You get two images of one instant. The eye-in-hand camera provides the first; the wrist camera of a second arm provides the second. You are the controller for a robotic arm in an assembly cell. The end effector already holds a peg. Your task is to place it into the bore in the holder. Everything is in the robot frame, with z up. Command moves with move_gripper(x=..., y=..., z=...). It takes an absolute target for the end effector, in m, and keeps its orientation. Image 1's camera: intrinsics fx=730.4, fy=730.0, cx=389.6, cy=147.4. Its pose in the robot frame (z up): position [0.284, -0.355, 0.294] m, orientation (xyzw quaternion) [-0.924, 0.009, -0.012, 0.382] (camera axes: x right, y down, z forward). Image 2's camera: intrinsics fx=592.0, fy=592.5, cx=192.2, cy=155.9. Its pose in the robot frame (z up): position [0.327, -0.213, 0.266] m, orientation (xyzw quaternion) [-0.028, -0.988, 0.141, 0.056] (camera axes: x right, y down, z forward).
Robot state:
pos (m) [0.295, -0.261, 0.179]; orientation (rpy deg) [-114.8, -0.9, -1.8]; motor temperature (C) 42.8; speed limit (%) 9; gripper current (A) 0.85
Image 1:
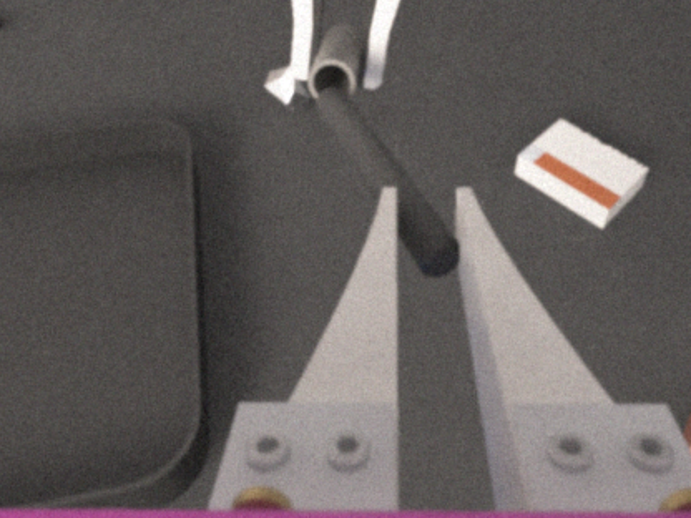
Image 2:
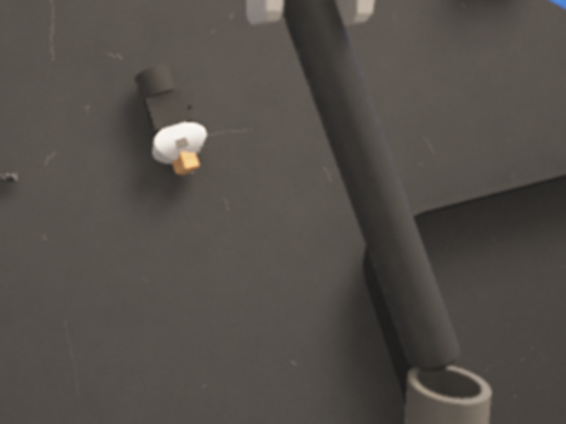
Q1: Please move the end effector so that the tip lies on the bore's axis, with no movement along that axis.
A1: move_gripper(x=0.295, y=-0.259, z=0.183)
